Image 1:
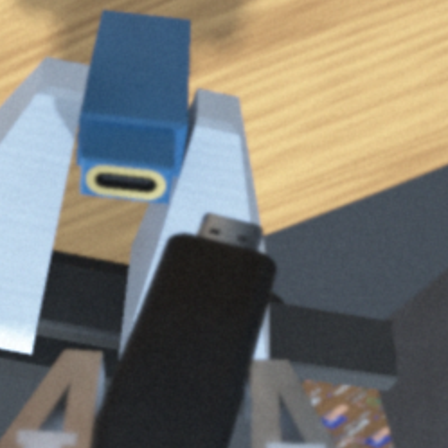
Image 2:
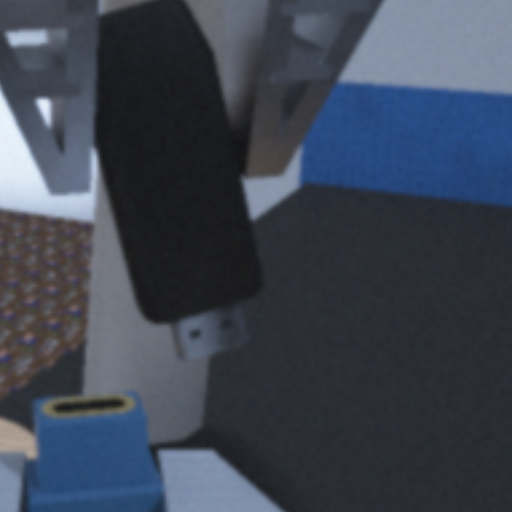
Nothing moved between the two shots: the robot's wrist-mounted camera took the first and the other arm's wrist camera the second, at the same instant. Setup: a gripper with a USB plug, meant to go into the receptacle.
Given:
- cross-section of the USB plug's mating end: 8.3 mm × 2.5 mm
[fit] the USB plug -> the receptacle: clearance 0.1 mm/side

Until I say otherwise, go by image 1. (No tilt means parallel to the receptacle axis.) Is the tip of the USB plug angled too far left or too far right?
Too far right
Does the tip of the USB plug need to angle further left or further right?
Further left
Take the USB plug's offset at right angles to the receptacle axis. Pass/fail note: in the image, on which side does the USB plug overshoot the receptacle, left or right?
Right
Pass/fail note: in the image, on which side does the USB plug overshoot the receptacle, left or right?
Right
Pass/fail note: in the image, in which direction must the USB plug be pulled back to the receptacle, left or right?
Left
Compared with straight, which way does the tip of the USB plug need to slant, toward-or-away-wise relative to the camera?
Away from the camera
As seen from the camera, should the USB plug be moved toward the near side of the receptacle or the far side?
near
